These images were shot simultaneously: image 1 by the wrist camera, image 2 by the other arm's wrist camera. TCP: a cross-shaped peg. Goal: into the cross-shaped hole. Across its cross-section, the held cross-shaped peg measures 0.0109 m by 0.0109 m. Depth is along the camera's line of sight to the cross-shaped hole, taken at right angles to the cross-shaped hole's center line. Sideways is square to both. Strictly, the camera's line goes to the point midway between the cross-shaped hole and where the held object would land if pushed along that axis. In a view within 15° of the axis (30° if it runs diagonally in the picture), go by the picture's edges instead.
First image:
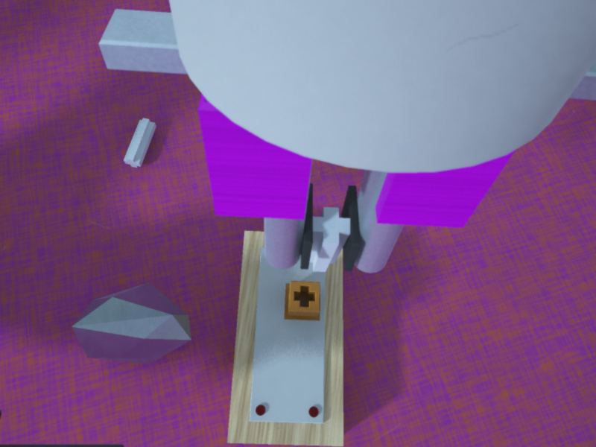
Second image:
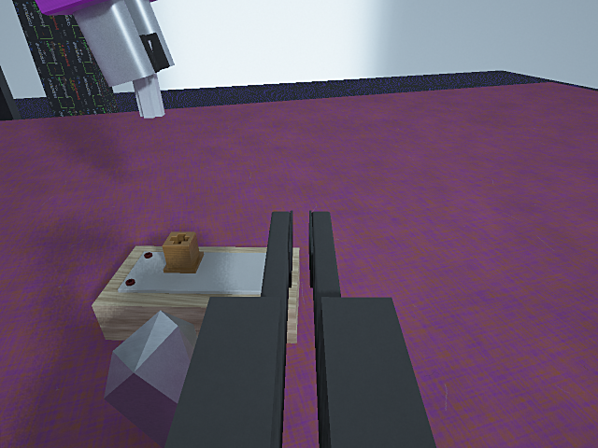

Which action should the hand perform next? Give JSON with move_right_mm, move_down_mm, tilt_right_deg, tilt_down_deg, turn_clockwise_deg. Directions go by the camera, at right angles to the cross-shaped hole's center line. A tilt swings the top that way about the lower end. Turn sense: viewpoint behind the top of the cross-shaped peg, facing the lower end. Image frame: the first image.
{"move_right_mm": 0.1, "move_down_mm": 0.0, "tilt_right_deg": 0, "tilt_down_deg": 0, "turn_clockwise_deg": 0}
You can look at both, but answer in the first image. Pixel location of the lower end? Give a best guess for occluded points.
(319, 257)
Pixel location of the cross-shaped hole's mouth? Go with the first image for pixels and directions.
(304, 296)
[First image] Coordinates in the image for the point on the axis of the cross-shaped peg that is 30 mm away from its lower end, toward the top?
(329, 229)
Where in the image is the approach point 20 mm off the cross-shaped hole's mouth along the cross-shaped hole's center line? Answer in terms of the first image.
(307, 288)
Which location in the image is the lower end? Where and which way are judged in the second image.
(152, 115)
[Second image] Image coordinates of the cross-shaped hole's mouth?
(179, 238)
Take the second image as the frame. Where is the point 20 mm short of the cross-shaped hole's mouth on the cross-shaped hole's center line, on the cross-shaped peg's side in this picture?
(173, 209)
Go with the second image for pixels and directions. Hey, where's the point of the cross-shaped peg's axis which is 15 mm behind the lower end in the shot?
(146, 84)
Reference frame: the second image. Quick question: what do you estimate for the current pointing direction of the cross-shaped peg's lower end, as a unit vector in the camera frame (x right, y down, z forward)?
[0.00, 0.85, 0.52]
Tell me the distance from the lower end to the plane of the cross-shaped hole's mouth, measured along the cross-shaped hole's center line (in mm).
74.5 mm
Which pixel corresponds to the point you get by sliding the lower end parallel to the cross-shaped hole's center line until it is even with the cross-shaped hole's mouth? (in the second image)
(179, 238)
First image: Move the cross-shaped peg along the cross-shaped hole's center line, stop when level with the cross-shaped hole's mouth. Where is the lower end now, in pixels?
(304, 296)
